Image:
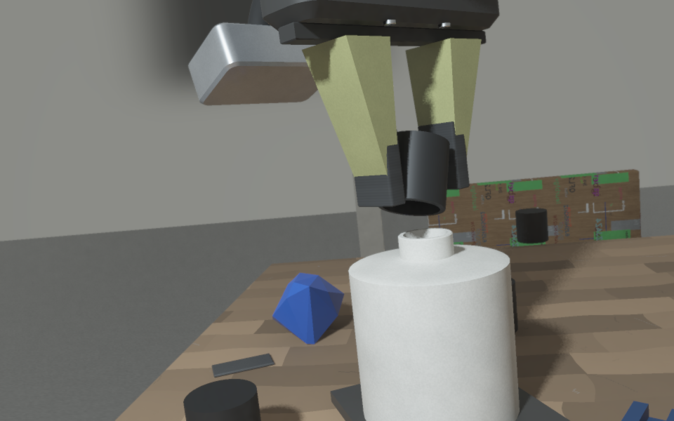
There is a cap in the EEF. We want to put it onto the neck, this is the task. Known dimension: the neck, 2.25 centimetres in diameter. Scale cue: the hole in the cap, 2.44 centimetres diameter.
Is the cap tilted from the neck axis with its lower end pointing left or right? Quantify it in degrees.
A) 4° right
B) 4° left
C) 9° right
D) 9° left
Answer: D
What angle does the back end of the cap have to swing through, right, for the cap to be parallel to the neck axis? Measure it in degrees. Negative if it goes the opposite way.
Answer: -9
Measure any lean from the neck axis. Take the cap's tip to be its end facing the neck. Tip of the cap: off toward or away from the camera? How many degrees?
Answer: Toward, 23°
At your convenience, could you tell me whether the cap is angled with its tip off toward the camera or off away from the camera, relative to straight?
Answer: Toward
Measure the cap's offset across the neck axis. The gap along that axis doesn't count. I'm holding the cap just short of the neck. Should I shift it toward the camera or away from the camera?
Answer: I should shift it toward the camera.
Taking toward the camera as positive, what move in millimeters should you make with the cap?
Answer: 4 mm
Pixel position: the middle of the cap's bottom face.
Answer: [410, 207]
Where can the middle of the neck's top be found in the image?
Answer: [425, 233]
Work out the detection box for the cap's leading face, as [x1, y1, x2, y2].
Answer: [376, 198, 445, 216]
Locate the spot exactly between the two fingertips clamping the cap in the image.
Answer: [416, 196]
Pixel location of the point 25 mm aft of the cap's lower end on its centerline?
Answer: [415, 151]
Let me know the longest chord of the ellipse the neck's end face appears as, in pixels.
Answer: 52 px
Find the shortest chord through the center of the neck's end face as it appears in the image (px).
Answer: 10 px
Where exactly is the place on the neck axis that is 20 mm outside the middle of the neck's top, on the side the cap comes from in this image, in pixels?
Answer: [420, 185]
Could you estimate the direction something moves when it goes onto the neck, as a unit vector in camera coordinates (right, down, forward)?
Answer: [0.10, 0.98, 0.15]
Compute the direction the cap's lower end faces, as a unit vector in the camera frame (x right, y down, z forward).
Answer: [-0.10, 0.97, -0.23]
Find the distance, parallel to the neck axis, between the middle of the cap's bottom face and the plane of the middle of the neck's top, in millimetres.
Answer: 11 mm
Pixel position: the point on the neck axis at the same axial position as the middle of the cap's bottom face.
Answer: [422, 208]
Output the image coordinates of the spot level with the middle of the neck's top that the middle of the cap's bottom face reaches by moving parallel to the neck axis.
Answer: [413, 232]
